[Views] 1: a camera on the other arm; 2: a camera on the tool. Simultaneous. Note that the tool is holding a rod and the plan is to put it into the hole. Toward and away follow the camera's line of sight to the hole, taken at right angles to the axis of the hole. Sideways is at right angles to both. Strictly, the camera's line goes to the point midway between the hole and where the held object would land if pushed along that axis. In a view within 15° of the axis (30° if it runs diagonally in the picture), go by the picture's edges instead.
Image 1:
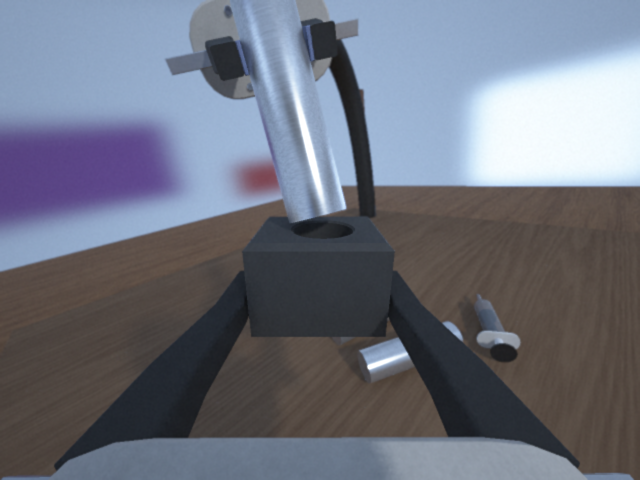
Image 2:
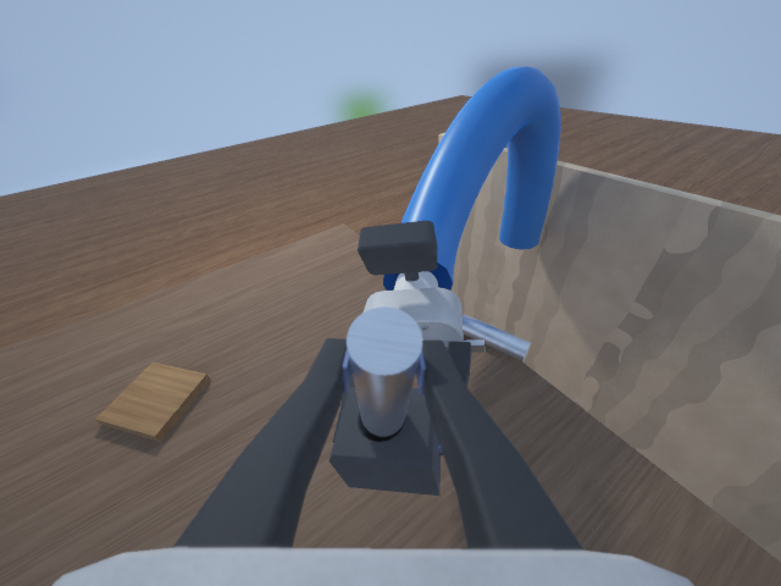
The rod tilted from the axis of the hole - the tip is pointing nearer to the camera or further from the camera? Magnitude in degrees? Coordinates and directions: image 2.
18° further
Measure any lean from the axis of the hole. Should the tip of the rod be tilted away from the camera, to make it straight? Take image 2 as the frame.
No
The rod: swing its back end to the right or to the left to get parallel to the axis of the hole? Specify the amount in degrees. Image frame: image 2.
6° left
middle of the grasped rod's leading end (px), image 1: (317, 215)
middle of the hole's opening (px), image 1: (322, 228)
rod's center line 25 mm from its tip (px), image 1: (303, 160)
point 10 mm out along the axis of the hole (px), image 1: (323, 206)
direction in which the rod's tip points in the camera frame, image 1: [0.25, 0.96, 0.11]
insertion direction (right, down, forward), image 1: [0.00, 0.94, 0.33]
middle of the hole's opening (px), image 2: (381, 417)
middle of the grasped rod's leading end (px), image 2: (383, 412)
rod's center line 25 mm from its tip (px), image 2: (383, 398)
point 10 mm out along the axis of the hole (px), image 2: (377, 409)
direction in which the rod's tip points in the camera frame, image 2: [-0.02, 0.59, 0.81]
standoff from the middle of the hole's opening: 6.0 mm
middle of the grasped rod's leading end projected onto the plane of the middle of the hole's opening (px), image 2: (385, 417)
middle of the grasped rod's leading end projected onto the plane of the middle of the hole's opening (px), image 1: (317, 228)
